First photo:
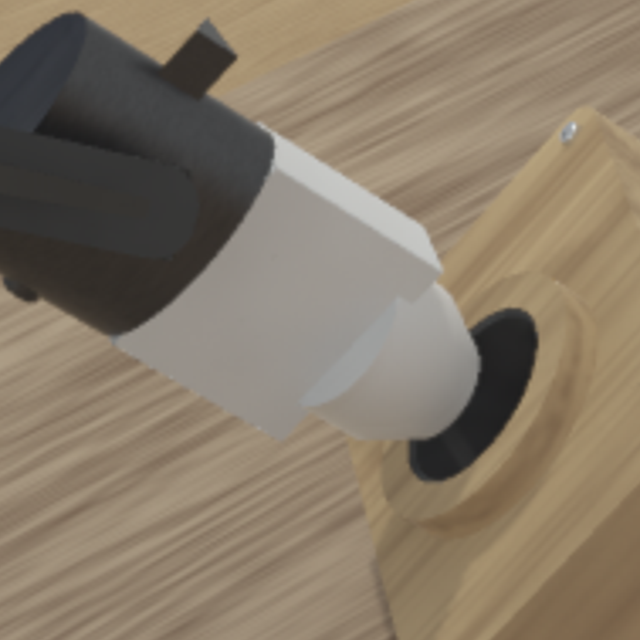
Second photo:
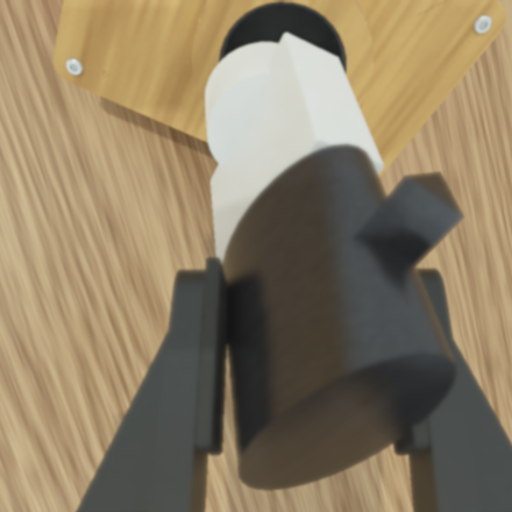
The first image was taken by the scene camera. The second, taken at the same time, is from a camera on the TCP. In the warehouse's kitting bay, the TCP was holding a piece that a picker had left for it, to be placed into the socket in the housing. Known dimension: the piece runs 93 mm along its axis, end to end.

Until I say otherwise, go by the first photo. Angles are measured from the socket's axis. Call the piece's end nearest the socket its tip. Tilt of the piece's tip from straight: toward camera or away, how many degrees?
Away, 8°
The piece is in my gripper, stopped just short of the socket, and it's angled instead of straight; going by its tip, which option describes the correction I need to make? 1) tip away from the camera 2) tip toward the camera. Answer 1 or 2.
2
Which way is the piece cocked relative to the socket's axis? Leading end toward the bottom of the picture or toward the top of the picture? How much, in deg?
1° up
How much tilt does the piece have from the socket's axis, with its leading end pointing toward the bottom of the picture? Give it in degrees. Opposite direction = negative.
-1
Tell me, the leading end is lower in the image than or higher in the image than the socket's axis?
Lower
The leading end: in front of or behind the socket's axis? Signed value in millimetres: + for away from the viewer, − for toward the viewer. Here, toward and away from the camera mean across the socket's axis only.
6
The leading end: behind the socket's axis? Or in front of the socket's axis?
Behind
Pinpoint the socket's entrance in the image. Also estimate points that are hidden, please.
(471, 394)
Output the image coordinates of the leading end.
(438, 387)
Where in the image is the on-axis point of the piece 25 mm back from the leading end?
(326, 319)
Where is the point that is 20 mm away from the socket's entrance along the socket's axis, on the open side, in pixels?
(376, 334)
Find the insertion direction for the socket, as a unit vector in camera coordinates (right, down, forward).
[0.75, 0.44, 0.49]
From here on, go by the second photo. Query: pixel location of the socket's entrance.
(282, 70)
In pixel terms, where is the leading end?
(259, 80)
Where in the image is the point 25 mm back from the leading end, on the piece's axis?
(272, 139)
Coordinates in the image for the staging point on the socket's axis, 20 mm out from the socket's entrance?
(282, 112)
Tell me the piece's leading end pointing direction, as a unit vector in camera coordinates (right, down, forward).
[-0.14, -0.77, 0.63]
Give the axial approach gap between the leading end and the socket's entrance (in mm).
3
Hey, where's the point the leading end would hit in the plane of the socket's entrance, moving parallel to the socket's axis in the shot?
(260, 74)
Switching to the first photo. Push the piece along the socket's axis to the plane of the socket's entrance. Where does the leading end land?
(452, 396)
